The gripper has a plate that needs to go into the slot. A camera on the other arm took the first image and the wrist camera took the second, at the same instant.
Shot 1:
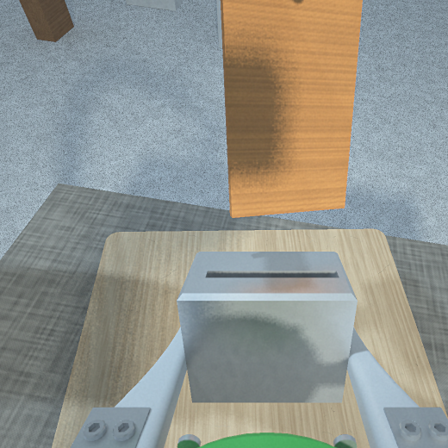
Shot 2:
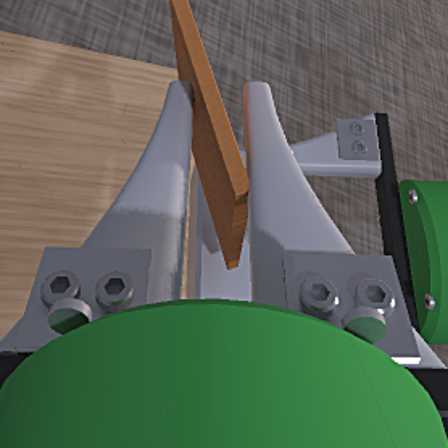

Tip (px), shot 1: x=289, y=211
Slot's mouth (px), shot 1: x=272, y=274
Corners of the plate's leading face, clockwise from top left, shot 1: x=229, y=215, x=340, y=206, x=344, y=208, x=232, y=218
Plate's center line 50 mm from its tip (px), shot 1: x=293, y=65
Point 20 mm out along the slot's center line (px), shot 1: x=272, y=223
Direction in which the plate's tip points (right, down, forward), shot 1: [0.00, 0.93, 0.37]
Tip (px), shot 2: x=209, y=191
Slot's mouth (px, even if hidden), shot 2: x=257, y=229
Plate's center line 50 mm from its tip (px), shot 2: x=208, y=141
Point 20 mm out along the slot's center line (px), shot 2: x=267, y=215
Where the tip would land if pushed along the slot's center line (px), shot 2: x=204, y=204
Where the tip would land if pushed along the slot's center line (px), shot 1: x=288, y=252
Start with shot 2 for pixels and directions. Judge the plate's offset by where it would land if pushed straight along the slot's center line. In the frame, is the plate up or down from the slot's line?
It's up from the line in the frame.
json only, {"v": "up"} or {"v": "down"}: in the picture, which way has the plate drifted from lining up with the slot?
{"v": "up"}
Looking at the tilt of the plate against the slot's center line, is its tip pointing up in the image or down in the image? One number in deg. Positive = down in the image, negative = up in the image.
0
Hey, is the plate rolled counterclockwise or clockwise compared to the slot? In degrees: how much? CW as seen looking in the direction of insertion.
Counterclockwise, 19 degrees
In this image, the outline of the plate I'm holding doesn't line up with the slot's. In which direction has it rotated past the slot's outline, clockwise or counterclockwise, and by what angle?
Counterclockwise, 19°.
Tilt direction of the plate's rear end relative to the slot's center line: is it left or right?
Left
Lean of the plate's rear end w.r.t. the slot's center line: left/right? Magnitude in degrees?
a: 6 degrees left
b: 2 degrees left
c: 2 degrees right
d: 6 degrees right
a
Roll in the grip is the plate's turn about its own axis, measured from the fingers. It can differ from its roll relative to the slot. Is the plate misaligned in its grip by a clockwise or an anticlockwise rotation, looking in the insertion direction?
Anticlockwise
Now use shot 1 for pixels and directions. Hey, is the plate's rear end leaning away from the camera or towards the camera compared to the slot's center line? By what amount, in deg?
Away, 6 degrees
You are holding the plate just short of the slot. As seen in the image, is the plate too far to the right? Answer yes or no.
Yes
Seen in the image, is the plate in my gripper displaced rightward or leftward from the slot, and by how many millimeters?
Rightward, 6.1 mm
